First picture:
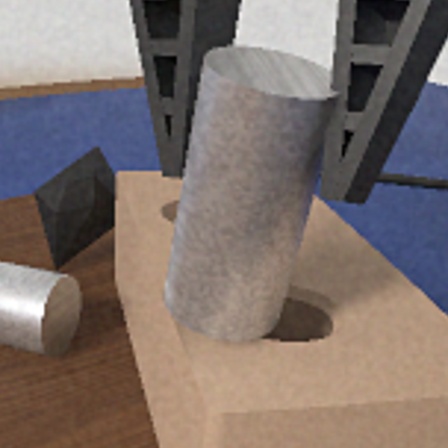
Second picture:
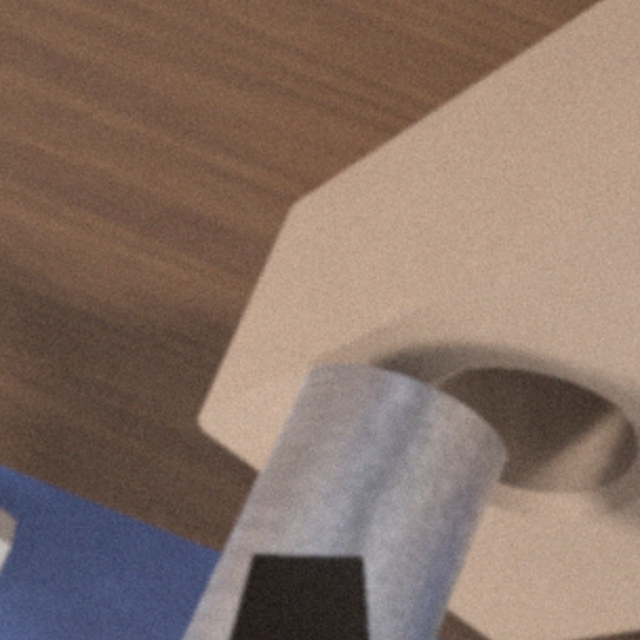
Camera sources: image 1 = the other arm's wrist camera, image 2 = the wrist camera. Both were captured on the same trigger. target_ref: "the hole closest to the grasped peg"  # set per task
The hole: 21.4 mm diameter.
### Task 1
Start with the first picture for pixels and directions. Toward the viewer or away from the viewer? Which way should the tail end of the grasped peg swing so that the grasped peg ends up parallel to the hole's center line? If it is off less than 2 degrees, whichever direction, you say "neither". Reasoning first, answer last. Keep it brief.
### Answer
If it were straight, the grasped peg would be seen about 65° from end-on
It's seen about 54° from end-on
Its tail end leans 65 - 54 = 11° toward the viewer, so its tip points away from the viewer
=> Away

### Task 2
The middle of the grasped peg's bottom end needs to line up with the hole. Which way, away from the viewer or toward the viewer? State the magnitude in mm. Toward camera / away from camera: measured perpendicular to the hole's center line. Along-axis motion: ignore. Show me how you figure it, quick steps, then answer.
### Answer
The first picture: tip at [222, 302], hole at [279, 309]
The second picture: tip at [403, 421], hole at [525, 448]
Let g be the gap along the axis, d the offset away from the first picture's camera, and s the offset to the right in the first picture
s ≈ -10.6 mm
In the first picture it looks 0.1 mm out along the axis: 0.91 g + 0.42 d + 0.02 s = 0.1
In the second picture it looks -12.1 mm across the axis (right is positive): 0.86 d + 0.52 s = -12.1
Solving: g = 3.9 mm, d = -7.7 mm
=> Away, 7.7 mm

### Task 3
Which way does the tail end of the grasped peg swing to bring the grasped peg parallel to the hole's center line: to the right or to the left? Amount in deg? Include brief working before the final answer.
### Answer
Tip at [222, 302]
30 mm back along its center line: [256, 151]
If it were straight, that would be at [235, 137]
The difference has a component of 22.9 px to the right
At about 6.27 px/mm, that's 22.9 / 6.27 = 3.7 mm
Its tail end leans asin(3.7 / 30) = 7° that way, so its tip points to the left
=> Left, 7 degrees
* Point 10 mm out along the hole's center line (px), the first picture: [285, 261]
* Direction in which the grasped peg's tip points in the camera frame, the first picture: [-0.15, 0.75, 0.64]
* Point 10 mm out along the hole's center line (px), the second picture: [504, 531]
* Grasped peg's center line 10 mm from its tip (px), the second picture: [364, 511]
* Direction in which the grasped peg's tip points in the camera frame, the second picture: [0.40, -0.87, 0.30]
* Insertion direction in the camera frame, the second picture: [0.32, -0.80, 0.50]
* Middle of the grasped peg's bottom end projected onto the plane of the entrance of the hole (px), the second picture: [413, 390]
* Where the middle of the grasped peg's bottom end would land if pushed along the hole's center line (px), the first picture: [220, 321]
